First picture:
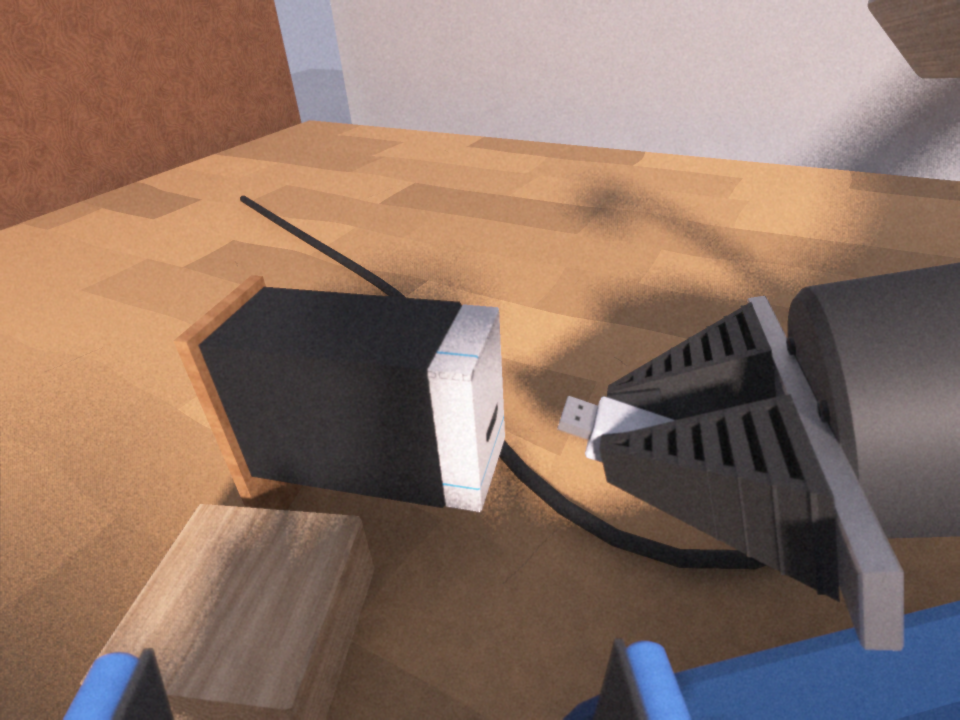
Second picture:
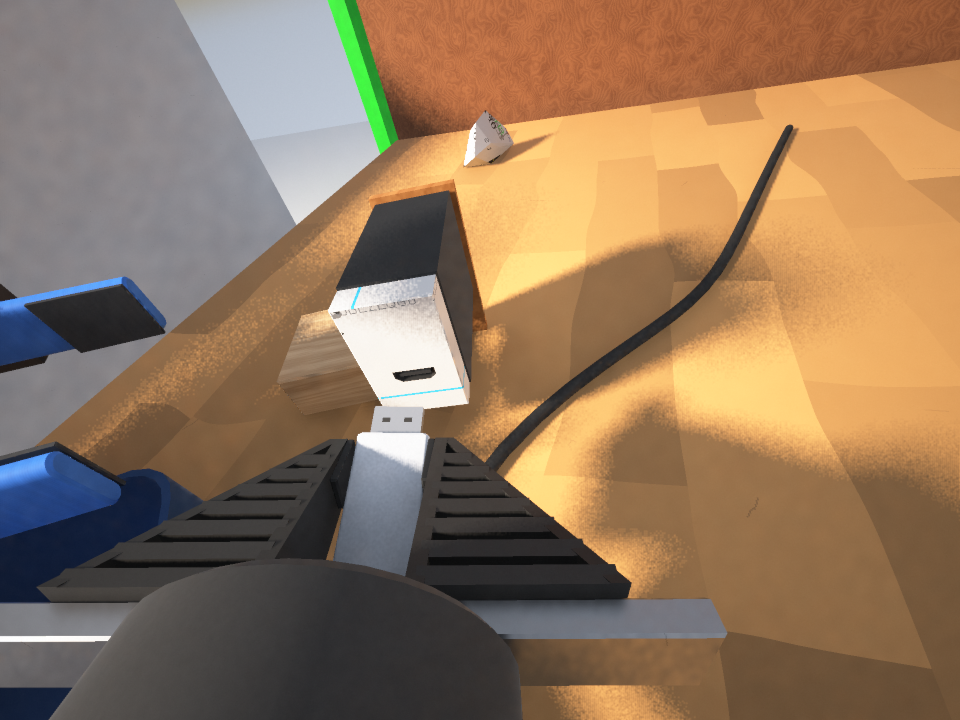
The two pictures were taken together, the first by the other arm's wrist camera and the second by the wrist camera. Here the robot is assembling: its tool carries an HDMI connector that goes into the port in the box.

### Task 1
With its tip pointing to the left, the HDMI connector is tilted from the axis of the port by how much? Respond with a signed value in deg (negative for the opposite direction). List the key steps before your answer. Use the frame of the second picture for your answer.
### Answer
Tip at (400, 409)
30 mm back along its center line: (385, 518)
If it were straight, that would be at (382, 508)
The difference has a component of 4.2 px to the right
At about 4.16 px/mm, that's 4.2 / 4.16 = 1.0 mm
Its tail end leans asin(1.0 / 30) = 2° that way, so its tip points to the left
Answer: 2
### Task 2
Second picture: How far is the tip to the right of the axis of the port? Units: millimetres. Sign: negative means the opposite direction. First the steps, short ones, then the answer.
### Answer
Tip at (400, 409), port at (415, 374)
Gap along the axis ≈ 20.2 mm
Pushed straight in, it lands at (409, 361)
Its miss has a component of 7.6 px to the left
Scale that way ≈ 3.02 px/mm
Offset = 7.6 / 3.02 = 2.5 mm
Answer: -2.5
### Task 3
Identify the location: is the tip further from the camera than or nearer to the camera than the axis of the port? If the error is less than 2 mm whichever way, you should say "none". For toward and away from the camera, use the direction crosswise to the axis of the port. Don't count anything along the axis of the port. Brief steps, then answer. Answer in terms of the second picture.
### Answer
The second picture: tip at (400, 409), port at (415, 374)
The first picture: tip at (561, 414), port at (492, 423)
Let g be the gap along the axis, d the offset away from the second picture's camera, and s the offset to the right in the second picture
s ≈ -2.5 mm
In the second picture it looks 10.6 mm out along the axis: 0.73 g + 0.68 d + 0.01 s = 10.6
In the first picture it looks -5.0 mm across the axis (down is positive): 0.95 d - 0.31 s = -5.0
Solving: g = 20.2 mm, d = -6.1 mm
Answer: Nearer
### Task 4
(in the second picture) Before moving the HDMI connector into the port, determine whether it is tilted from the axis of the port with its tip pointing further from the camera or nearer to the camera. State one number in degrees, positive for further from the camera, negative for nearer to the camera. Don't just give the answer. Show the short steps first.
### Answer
If it were straight, the HDMI connector would be seen about 52° from end-on
It's seen about 66° from end-on
Its tail end leans 66 - 52 = 14° further from the camera, so its tip points nearer to the camera
Answer: -14
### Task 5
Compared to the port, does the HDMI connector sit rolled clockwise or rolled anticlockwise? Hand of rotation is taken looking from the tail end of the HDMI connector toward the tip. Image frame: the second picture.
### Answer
Clockwise
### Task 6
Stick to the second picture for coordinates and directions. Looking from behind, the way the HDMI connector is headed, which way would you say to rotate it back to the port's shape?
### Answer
Counterclockwise.
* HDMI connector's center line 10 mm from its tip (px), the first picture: (596, 426)
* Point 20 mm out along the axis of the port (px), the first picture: (560, 432)
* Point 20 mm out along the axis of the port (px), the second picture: (407, 422)
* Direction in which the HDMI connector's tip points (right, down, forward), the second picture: [0.02, -0.85, 0.53]
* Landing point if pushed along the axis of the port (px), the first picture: (491, 405)
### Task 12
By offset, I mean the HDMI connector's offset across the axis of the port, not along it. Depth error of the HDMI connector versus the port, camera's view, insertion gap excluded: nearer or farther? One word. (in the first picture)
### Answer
nearer
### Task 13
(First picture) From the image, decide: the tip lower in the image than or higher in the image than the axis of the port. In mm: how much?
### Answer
Higher, 5.1 mm
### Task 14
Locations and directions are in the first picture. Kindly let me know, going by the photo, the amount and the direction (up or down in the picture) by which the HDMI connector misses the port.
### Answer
Up, 5.1 mm
